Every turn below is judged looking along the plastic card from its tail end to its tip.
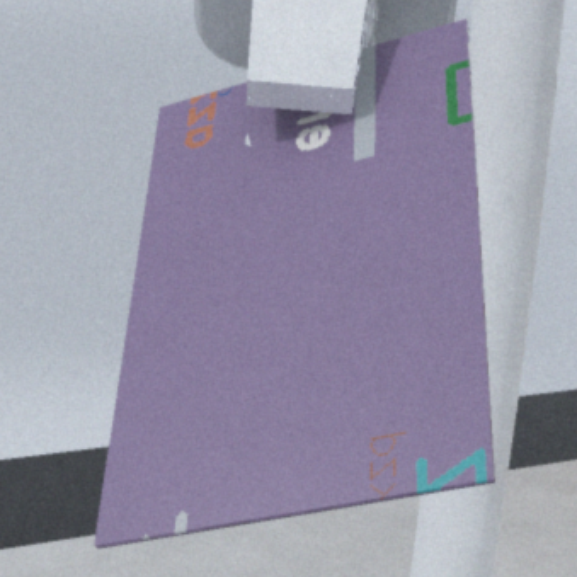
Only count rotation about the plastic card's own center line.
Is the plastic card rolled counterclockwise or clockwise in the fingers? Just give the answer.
Clockwise
